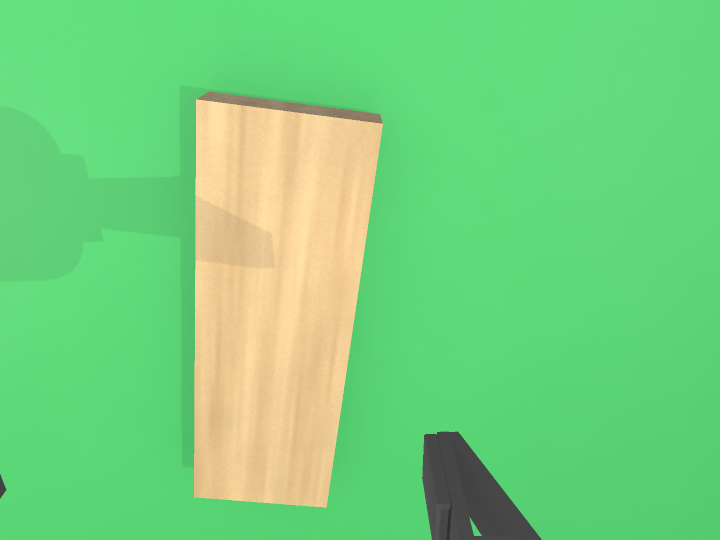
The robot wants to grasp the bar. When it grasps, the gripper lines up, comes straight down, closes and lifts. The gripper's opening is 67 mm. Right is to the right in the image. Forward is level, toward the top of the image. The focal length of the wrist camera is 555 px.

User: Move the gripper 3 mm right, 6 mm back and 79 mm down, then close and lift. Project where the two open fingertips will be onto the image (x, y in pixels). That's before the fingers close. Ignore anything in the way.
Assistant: [167, 280] and [397, 274]

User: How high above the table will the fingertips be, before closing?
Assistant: 3 mm

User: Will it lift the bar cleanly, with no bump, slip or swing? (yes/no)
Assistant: yes

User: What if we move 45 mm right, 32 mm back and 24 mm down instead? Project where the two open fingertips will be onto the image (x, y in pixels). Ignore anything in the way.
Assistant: [304, 492] and [603, 484]

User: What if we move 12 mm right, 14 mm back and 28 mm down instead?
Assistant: [145, 416] and [458, 408]

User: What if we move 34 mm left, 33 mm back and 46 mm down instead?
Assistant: [1, 430] and [262, 424]
